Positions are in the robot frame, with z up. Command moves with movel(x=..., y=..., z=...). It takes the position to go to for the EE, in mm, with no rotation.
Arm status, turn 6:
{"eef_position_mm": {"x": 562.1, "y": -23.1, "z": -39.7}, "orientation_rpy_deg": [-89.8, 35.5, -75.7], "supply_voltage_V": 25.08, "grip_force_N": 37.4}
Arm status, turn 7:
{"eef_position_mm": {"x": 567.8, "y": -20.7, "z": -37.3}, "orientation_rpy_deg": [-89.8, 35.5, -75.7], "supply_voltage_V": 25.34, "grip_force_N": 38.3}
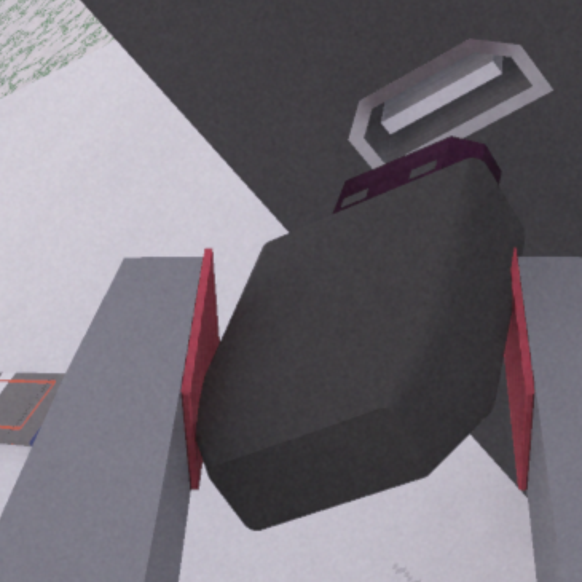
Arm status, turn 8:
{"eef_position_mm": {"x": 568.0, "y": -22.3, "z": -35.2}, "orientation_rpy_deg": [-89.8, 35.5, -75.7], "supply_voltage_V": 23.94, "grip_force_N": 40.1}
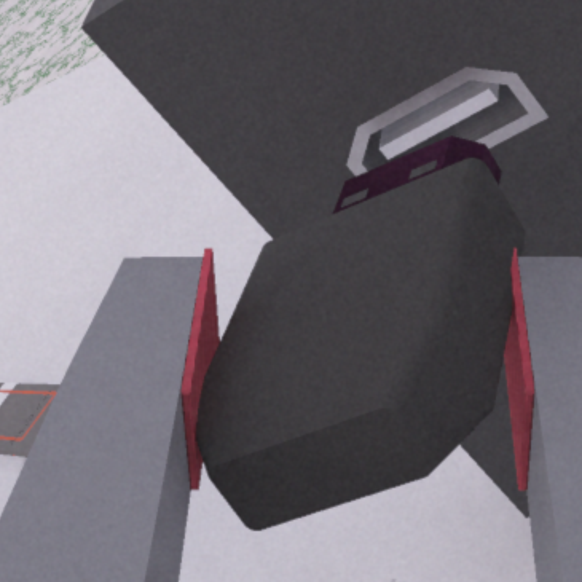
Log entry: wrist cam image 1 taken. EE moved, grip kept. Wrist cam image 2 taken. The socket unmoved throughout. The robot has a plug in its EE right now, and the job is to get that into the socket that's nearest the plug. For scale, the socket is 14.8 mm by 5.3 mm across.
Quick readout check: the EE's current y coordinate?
-22.3 mm

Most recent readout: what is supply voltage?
23.94 V

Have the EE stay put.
movel(x=568.0, y=-22.3, z=-35.2)
